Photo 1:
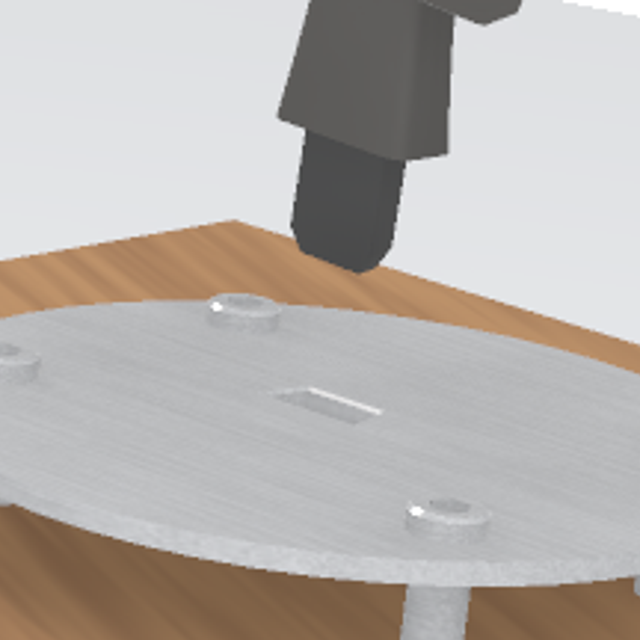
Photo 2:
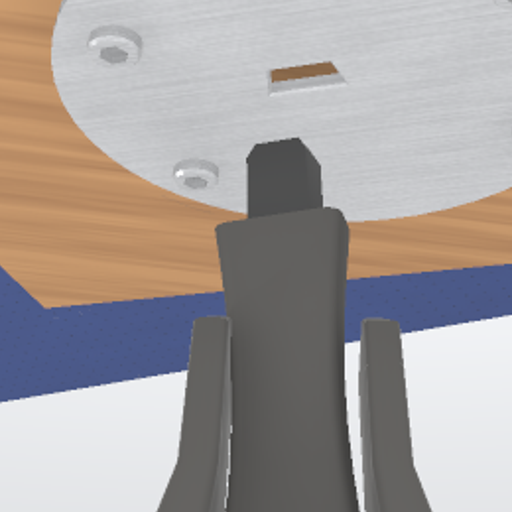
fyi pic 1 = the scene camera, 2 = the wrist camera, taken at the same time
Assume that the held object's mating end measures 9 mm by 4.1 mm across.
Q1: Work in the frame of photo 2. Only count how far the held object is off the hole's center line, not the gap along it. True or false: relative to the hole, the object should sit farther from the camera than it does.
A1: True

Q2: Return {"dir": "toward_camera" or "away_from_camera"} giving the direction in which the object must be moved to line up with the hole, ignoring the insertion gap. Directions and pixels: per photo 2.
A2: {"dir": "away_from_camera"}

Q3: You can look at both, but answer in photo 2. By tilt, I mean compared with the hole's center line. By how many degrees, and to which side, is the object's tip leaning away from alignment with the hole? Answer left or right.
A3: 3 degrees, left

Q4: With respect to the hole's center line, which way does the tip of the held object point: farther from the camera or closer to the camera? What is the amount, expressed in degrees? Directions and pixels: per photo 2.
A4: 1° farther

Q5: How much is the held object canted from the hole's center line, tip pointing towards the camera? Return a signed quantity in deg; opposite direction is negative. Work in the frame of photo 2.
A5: -1

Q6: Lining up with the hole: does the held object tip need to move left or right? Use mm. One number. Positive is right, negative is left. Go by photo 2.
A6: 3.0

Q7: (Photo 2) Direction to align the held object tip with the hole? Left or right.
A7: right

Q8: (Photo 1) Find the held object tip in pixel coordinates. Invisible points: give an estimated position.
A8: (341, 261)

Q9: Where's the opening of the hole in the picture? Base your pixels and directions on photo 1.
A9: (325, 403)

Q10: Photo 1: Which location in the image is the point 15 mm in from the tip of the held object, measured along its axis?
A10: (368, 90)

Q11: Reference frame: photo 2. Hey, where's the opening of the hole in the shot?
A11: (304, 78)

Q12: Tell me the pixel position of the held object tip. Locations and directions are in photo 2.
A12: (279, 147)

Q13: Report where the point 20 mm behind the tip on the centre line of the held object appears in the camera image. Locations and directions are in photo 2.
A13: (285, 303)

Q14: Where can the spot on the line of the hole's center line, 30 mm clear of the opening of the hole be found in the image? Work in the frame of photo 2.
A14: (303, 298)

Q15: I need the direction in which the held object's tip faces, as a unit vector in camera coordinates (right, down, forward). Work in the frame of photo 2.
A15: [-0.03, -0.77, 0.64]

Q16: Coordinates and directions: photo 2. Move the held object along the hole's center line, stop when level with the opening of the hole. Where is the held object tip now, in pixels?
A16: (281, 69)

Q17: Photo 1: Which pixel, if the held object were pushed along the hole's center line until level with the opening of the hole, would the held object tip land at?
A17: (325, 392)

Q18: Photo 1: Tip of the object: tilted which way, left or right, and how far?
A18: 2° to the left

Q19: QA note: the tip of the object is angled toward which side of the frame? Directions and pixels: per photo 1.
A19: Left
